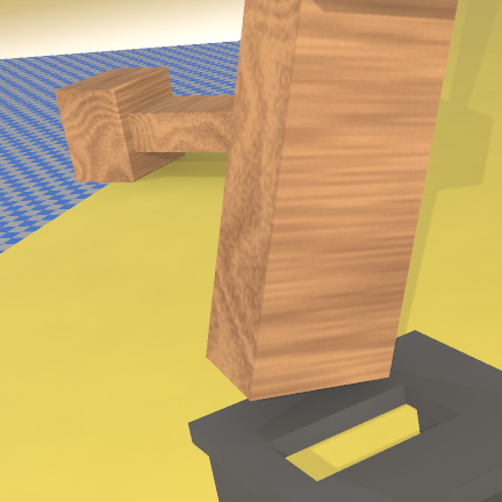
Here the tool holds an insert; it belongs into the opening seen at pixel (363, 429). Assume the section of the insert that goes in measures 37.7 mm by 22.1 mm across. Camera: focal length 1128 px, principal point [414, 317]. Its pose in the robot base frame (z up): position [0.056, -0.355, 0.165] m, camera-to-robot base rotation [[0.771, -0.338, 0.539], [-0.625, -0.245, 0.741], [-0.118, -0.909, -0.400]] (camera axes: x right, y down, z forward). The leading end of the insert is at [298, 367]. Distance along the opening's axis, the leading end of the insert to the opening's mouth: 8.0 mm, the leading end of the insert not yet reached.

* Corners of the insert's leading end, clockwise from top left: [205, 356], [340, 337], [389, 377], [250, 400]
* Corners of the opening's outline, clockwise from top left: [265, 443], [403, 383], [460, 414], [317, 481]
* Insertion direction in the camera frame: [0.12, 0.91, 0.40]
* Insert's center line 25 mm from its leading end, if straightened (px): [281, 269]
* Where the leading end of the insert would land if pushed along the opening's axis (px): [303, 396]

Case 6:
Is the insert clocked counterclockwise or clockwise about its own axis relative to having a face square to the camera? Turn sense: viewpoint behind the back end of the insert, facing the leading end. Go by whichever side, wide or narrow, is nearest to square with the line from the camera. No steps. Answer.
Counterclockwise

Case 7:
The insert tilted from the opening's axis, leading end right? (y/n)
No

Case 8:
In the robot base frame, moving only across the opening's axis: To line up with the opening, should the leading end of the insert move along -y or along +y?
-y

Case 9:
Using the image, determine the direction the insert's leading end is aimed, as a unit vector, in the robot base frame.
[-0.22, 0.18, -0.96]

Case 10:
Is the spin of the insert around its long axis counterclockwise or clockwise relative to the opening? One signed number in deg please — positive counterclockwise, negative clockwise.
0

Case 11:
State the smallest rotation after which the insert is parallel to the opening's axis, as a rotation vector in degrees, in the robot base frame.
[-10, -13, 0]

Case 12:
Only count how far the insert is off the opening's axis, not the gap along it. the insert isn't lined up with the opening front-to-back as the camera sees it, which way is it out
back, away from the camera

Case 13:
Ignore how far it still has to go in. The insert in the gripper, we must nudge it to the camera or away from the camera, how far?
To the camera, 21.0 mm.
